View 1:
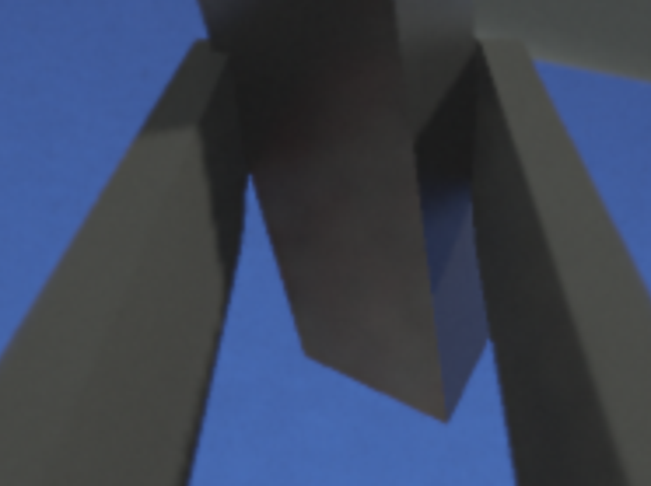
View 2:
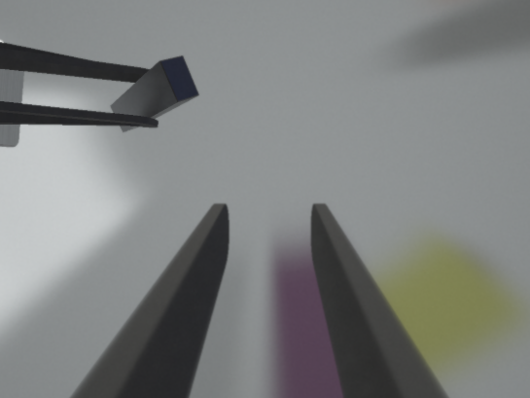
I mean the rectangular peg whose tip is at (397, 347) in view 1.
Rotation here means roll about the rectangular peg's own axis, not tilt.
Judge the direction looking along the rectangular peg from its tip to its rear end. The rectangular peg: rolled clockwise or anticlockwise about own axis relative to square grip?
Anticlockwise
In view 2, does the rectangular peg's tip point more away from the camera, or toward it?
Toward
